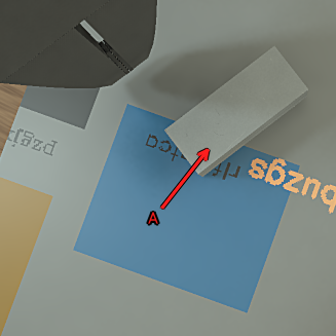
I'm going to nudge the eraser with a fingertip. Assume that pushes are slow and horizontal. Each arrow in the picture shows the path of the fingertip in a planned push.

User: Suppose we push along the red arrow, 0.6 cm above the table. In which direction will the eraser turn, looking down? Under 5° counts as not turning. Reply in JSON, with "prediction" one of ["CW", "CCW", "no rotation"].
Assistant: {"prediction": "no rotation"}

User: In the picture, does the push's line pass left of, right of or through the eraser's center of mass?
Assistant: Through it

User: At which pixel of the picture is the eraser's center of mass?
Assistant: [237, 113]

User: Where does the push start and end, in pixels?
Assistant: From [162, 207] to [207, 150]
